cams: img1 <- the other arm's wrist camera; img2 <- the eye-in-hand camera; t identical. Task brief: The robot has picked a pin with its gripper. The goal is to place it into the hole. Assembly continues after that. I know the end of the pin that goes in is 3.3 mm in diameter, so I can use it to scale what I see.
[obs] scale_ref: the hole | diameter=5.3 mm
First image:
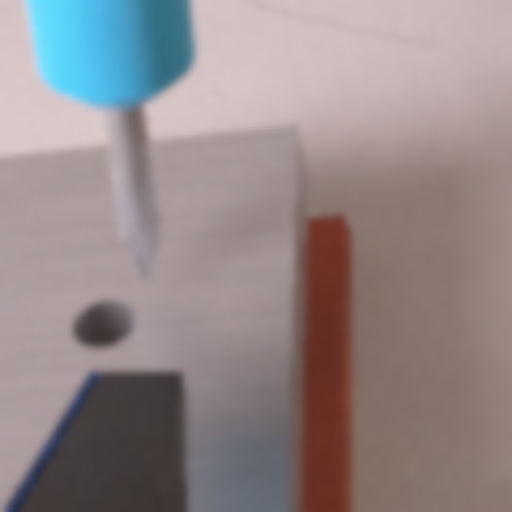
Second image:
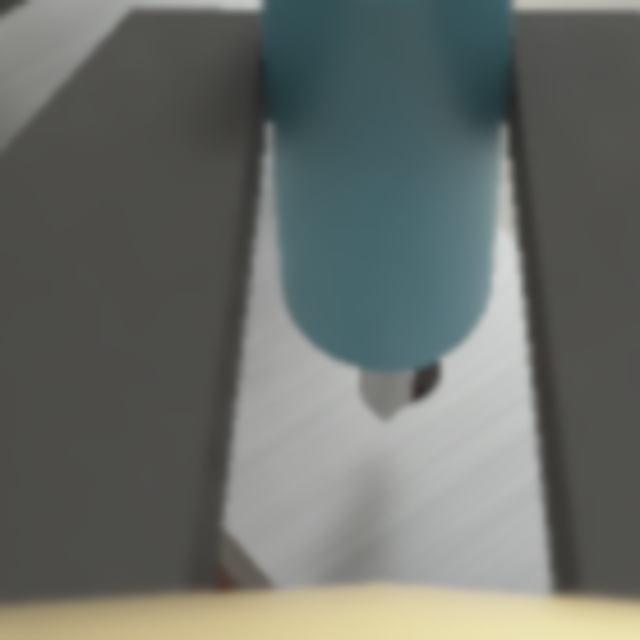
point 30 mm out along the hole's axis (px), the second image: (405, 80)
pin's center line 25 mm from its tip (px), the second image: (386, 246)
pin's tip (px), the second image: (386, 420)
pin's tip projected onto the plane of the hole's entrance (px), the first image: (150, 292)
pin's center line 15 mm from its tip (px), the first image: (126, 128)
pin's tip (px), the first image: (146, 279)
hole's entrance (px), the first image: (104, 323)
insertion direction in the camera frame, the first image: [0.13, 0.68, 0.72]
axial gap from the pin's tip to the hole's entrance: 1.5 mm
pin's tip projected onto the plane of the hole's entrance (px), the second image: (385, 433)
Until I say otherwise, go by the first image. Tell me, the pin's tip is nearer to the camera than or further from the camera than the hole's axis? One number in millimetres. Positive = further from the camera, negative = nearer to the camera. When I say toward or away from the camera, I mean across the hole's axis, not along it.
1.9
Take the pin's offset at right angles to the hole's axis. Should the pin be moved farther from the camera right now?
No
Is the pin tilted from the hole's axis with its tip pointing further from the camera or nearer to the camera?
nearer
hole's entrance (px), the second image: (401, 370)
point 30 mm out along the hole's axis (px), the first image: (6, 38)
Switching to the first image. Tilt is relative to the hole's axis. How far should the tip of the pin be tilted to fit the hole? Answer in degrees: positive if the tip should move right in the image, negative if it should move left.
+8°
